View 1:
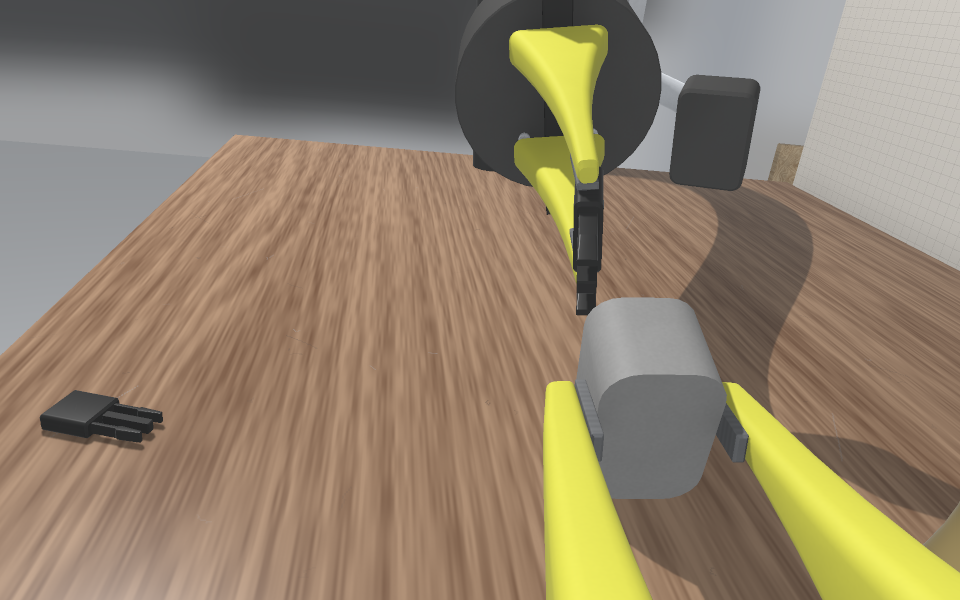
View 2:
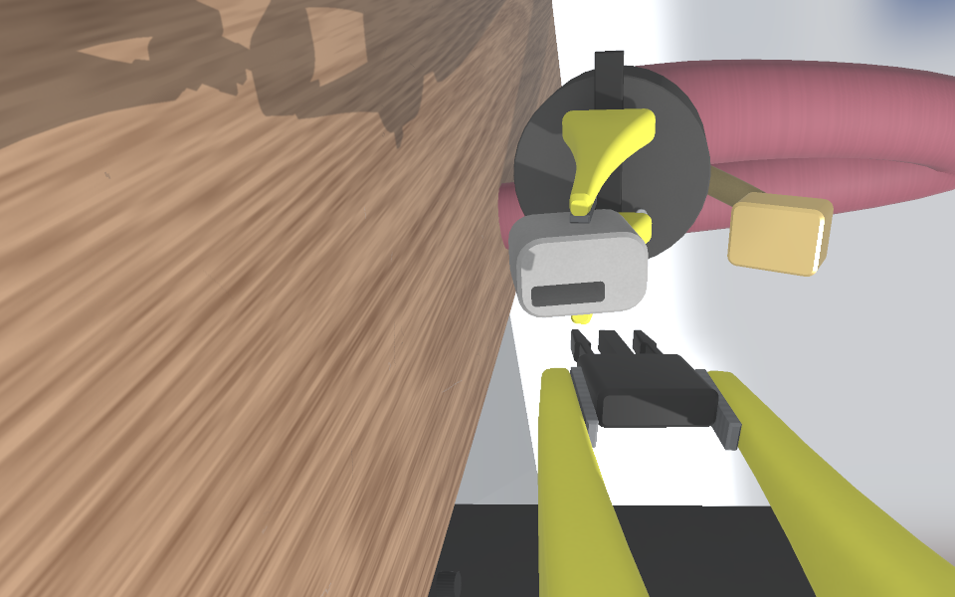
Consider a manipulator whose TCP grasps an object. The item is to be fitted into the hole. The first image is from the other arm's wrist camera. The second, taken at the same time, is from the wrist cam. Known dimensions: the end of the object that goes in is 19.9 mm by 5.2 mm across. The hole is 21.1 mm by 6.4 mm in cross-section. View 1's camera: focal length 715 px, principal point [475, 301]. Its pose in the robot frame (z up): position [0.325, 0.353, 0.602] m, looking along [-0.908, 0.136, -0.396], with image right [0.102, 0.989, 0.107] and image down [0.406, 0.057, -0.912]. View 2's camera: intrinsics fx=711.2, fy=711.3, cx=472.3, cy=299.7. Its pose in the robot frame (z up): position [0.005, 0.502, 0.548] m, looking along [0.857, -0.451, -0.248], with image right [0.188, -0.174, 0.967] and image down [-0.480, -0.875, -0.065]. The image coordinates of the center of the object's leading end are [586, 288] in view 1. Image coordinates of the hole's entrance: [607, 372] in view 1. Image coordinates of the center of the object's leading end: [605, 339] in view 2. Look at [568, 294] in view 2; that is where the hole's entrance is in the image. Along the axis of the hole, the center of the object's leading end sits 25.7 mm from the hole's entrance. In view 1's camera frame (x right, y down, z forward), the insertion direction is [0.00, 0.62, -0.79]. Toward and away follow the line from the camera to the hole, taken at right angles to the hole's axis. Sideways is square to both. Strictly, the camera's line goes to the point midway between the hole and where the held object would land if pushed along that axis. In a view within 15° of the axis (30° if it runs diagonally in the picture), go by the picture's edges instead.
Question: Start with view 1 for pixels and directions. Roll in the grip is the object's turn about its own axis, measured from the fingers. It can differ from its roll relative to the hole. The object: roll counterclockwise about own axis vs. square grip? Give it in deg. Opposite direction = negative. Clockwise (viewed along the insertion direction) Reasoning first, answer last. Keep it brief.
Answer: Across its leading end, its midline runs from [576, 288] to [596, 288]
Square in the fingers, that would run from [576, 288] to [596, 288]
So it's rolled about 0°
Answer: 0
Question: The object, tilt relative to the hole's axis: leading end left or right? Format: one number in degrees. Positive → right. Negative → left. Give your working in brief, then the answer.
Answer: Leading end at [586, 288]
30 mm back along its center line: [588, 225]
If it were straight, that would be at [573, 225]
The difference has a component of 14.5 px right
At about 3.52 px/mm, that's 14.5 / 3.52 = 4.1 mm
Its tail end leans asin(4.1 / 30) = 8° that way, so its leading end points left
Answer: -8
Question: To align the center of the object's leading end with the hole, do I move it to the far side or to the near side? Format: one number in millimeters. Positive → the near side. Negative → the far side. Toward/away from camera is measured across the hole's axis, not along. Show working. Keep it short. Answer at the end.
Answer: View 1: leading end at [586, 288], hole at [607, 372]
View 2: leading end at [605, 339], hole at [568, 294]
Let g be the gap along the axis, d the offset away from view 1's camera, and s the offset to the right in view 1
s ≈ -0.8 mm
In view 1 it looks 22.0 mm out along the axis: 0.71 g - 0.71 d = 22.0
In view 2 it looks 3.9 mm across the axis (right is positive): -0.79 d + 0.61 s = 3.9
Solving: g = 25.4 mm, d = -5.6 mm
Answer: -5.6
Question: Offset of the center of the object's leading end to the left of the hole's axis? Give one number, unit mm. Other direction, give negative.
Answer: 0.8
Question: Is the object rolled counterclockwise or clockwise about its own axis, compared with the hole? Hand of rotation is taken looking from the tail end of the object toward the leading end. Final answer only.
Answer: Clockwise
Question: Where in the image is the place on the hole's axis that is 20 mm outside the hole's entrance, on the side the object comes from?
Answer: [595, 317]
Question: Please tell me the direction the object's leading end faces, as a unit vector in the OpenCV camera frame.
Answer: [-0.14, 0.62, -0.78]
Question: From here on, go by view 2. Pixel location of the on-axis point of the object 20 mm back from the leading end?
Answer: [626, 366]
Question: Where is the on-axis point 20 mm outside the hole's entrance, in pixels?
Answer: [581, 323]
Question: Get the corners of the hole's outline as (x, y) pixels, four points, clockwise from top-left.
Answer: [531, 286], [604, 280], [604, 301], [531, 307]
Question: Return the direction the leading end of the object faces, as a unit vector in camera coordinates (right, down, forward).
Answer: [-0.05, -0.25, 0.97]
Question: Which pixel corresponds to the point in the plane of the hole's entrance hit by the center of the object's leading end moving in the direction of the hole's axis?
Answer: [585, 299]
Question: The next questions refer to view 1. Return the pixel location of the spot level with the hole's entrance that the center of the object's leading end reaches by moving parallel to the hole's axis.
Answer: [600, 356]
